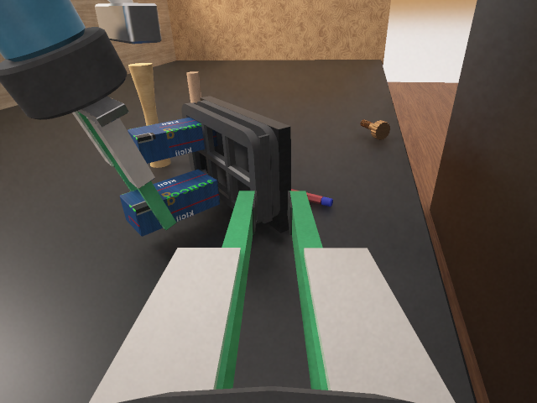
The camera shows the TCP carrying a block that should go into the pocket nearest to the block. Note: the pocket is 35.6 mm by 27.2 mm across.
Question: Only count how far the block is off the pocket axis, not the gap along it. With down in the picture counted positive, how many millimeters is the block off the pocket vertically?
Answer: 5 mm
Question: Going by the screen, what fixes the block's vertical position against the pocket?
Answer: Bring it higher
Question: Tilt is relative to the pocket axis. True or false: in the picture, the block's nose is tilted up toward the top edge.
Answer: True
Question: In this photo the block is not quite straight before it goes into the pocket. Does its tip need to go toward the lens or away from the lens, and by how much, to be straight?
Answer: Toward the lens, 6.4°
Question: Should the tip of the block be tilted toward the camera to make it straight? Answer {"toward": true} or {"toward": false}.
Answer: {"toward": true}
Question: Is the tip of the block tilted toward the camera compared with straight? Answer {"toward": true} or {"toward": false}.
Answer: {"toward": false}
